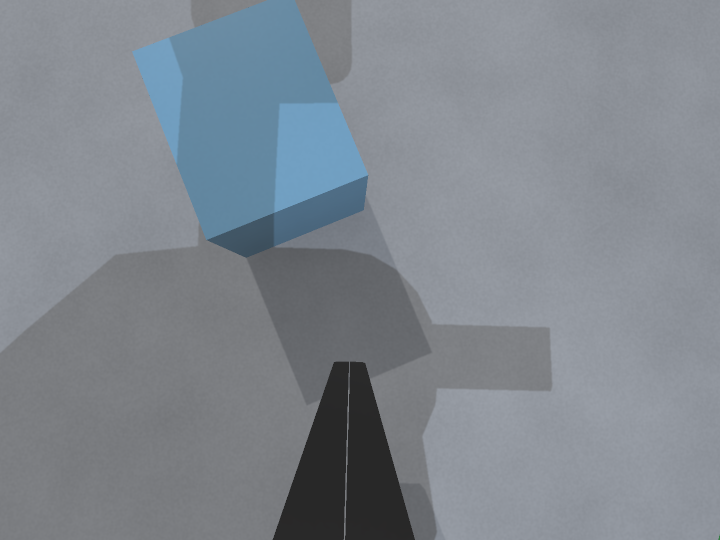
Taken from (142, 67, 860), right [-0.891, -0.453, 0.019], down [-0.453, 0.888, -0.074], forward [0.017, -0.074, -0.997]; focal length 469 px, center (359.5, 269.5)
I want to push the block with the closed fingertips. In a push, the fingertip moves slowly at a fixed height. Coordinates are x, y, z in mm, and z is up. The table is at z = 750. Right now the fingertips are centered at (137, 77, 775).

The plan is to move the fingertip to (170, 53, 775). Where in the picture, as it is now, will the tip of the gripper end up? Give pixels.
(247, 168)

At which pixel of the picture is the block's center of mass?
(265, 143)

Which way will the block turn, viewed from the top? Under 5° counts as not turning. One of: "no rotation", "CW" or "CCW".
CW
